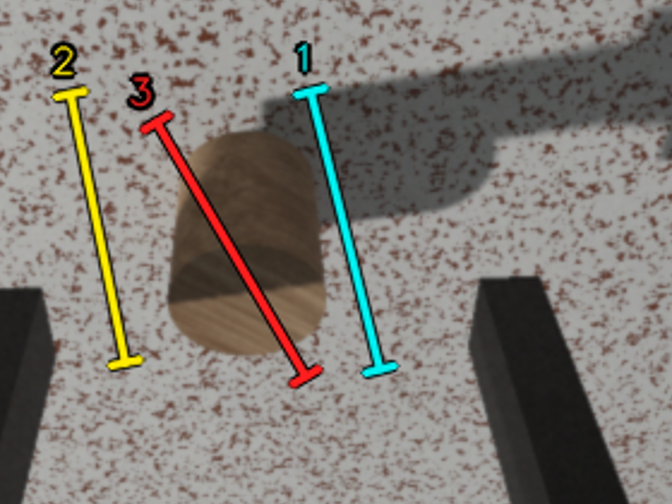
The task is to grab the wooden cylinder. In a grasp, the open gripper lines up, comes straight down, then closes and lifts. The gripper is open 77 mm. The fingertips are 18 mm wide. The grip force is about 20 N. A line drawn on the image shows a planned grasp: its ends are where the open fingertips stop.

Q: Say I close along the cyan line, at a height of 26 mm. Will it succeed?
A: No.
